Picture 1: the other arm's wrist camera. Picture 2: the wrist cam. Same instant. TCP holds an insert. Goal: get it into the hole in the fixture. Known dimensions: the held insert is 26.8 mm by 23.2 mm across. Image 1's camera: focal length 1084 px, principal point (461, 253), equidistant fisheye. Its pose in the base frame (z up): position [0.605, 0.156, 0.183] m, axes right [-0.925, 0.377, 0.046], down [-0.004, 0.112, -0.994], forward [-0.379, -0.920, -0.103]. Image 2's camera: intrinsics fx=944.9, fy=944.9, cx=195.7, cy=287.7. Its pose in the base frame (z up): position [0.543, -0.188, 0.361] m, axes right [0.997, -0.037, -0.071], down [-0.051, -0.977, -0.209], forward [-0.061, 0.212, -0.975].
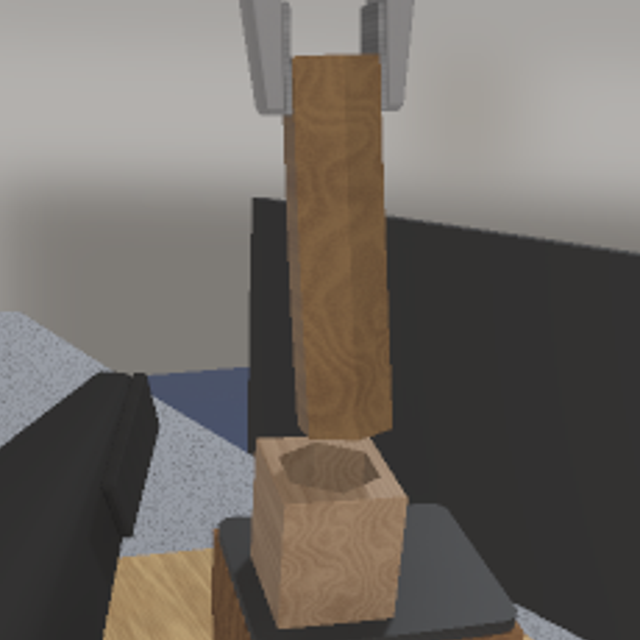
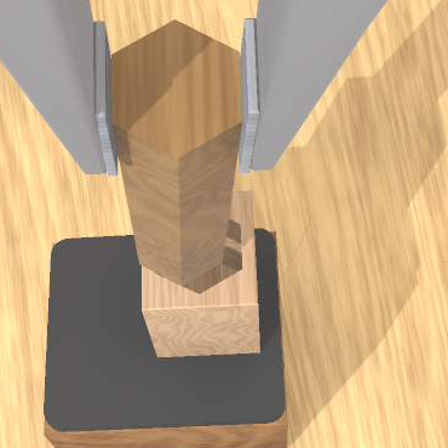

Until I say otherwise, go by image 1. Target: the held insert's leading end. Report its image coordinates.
(344, 426)
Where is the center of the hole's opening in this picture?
(328, 466)
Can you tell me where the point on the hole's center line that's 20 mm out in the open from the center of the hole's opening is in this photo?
(334, 401)
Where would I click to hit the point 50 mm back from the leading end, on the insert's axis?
(336, 244)
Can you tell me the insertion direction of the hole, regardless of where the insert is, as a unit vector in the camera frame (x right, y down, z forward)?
[-0.12, 0.95, 0.29]
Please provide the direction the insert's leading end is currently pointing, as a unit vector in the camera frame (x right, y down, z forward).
[0.02, 0.99, 0.14]
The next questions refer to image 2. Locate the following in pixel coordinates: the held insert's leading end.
(180, 240)
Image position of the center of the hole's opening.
(198, 248)
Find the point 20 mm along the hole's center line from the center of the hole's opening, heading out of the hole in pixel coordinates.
(192, 216)
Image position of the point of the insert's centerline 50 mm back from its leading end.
(178, 180)
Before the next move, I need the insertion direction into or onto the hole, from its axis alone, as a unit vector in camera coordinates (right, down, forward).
[0.08, 0.41, 0.91]
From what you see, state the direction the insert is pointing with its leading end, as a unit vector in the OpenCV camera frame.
[-0.01, 0.23, 0.97]
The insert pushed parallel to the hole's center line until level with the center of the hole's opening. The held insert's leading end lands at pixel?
(183, 256)
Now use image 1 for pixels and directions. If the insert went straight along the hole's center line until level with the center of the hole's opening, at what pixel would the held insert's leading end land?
(341, 461)
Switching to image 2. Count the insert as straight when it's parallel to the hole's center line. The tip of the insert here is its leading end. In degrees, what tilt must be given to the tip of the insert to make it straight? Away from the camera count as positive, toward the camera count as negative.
-12°
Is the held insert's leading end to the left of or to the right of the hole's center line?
Left
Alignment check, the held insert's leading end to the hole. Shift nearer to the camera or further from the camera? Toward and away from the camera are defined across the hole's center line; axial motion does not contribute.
Further
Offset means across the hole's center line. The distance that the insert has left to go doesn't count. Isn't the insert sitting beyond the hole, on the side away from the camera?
No
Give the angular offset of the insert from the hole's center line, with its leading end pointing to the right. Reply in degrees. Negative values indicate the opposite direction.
-3
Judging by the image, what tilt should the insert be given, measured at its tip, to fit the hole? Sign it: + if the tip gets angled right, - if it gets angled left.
3°
